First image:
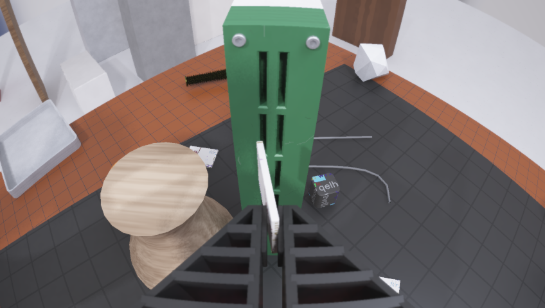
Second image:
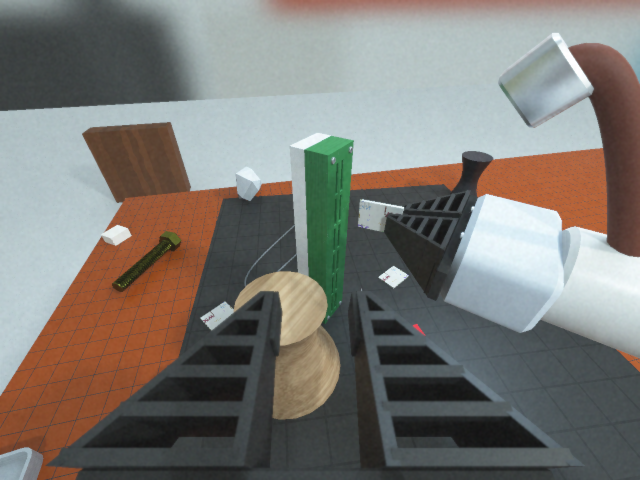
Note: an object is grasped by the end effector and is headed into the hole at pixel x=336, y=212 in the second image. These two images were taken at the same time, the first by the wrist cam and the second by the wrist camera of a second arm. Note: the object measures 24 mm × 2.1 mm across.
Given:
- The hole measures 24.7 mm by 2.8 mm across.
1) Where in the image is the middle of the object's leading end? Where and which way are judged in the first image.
(260, 163)
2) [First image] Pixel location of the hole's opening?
(263, 136)
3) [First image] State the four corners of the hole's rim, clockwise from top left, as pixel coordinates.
(259, 115), (266, 115), (266, 155), (260, 154)
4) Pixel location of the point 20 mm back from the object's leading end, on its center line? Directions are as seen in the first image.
(268, 207)
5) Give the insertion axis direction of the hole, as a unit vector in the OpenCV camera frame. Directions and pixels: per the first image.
[0.03, -0.74, 0.67]
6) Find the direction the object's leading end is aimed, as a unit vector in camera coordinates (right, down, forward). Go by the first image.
[-0.17, -0.73, 0.66]
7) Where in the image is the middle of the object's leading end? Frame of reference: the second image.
(359, 213)
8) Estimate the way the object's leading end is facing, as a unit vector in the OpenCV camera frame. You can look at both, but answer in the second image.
[-0.92, -0.23, 0.33]
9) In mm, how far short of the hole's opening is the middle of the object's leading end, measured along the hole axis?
20.7 mm
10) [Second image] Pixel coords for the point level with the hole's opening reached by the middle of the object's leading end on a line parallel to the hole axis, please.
(336, 205)
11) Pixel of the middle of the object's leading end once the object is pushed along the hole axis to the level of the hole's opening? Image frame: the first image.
(263, 126)
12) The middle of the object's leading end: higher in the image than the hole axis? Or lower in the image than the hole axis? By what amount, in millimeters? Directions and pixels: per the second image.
5.1 mm higher
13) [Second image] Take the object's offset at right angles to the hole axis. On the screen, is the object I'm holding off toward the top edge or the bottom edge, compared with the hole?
top
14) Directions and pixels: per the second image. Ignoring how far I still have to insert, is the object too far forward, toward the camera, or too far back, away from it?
It's too far forward.
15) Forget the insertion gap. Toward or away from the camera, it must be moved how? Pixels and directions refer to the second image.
Away from the camera
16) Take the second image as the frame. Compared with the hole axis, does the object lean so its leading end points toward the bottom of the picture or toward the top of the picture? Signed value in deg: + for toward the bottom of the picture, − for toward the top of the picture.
7
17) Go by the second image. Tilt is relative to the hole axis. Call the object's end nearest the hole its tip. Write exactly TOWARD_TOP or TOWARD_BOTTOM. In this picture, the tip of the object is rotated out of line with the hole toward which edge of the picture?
TOWARD_BOTTOM
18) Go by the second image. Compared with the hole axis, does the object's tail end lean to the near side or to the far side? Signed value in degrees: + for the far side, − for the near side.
9
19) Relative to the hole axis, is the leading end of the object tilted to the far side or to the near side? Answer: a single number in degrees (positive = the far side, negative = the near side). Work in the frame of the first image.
1
